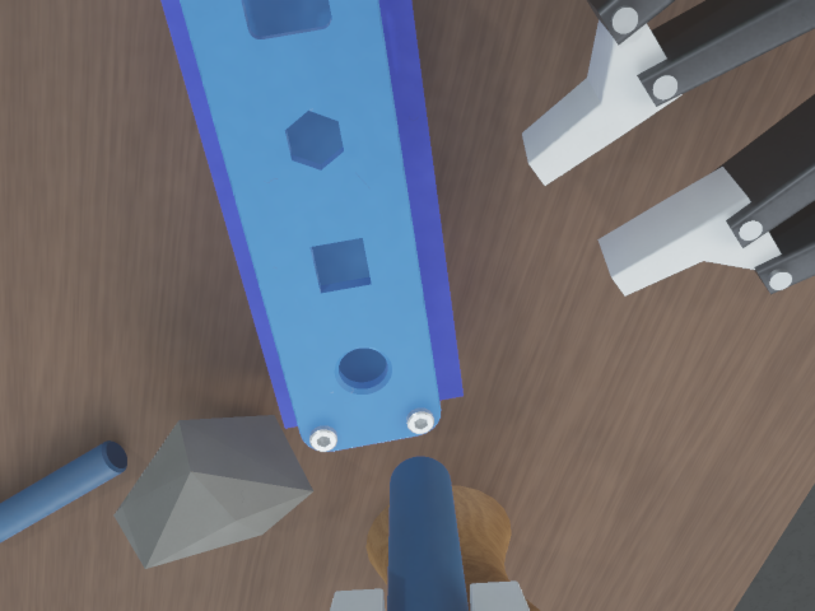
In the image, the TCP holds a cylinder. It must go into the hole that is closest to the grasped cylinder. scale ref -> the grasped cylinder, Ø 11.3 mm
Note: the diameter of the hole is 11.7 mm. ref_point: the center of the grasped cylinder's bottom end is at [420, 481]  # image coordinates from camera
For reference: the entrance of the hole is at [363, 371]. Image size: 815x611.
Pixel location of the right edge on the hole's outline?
[388, 367]

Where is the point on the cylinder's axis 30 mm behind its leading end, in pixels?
[426, 585]

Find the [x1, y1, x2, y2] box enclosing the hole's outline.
[338, 350, 388, 391]

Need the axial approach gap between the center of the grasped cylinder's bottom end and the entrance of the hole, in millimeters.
41.4 mm

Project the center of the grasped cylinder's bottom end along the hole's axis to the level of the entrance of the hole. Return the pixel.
[399, 359]

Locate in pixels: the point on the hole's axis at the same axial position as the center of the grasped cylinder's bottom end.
[375, 495]

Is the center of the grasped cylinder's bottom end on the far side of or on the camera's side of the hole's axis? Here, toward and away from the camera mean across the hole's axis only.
camera's side

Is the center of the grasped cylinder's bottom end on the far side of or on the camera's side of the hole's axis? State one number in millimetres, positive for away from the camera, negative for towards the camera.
-1.8

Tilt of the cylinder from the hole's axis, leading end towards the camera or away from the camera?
away

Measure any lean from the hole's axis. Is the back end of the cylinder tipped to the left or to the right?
left

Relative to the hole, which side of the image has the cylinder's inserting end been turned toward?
Right
